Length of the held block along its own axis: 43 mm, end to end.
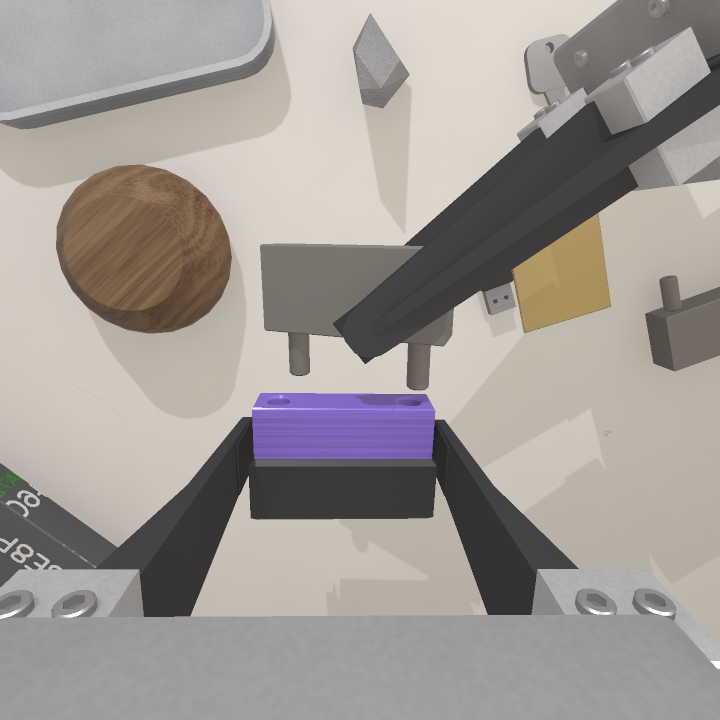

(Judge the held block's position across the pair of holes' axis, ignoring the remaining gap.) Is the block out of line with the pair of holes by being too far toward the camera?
No
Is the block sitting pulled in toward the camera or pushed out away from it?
Pushed out away from the camera, 7.6 mm.
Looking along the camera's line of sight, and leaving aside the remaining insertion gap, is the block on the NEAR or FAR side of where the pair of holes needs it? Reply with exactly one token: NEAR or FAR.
FAR
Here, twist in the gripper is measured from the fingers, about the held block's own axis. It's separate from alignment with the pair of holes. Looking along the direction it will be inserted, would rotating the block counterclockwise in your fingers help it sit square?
Yes
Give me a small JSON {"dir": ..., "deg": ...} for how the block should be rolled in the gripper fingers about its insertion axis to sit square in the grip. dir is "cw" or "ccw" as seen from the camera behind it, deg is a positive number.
{"dir": "ccw", "deg": 23}
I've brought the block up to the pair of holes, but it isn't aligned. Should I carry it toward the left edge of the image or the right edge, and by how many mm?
The left edge, 3.6 mm
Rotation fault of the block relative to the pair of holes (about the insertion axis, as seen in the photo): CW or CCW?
CW
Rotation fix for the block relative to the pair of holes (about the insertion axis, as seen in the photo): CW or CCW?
CCW
